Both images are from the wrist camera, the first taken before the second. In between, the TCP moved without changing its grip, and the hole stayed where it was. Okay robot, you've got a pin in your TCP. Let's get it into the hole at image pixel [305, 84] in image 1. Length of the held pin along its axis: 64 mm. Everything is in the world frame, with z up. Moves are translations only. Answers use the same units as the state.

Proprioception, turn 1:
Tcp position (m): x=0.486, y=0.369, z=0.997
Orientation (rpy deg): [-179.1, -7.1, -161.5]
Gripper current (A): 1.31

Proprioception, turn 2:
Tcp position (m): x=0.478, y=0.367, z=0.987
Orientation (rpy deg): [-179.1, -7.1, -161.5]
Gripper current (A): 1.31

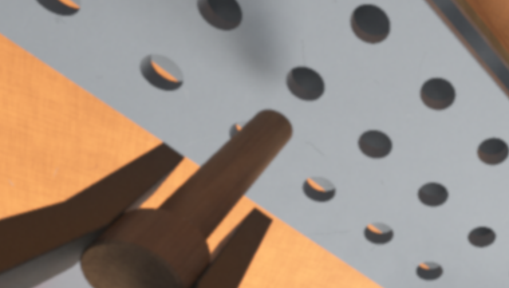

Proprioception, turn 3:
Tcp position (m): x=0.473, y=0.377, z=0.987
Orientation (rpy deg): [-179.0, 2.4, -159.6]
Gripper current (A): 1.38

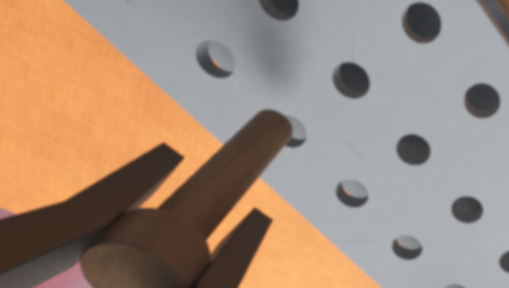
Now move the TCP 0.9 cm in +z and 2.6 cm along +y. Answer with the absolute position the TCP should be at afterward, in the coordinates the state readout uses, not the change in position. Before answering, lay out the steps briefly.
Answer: Now at x=0.473, y=0.377, z=0.987
Move by x=0.000, y=0.026, z=0.009
x: 0.473 + 0.000 = 0.473
y: 0.377 + 0.026 = 0.403
z: 0.987 + 0.009 = 0.996
Final answer: x=0.473, y=0.403, z=0.996
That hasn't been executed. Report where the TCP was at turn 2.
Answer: x=0.478, y=0.367, z=0.987
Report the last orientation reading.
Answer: [-179.0, 2.4, -159.6]
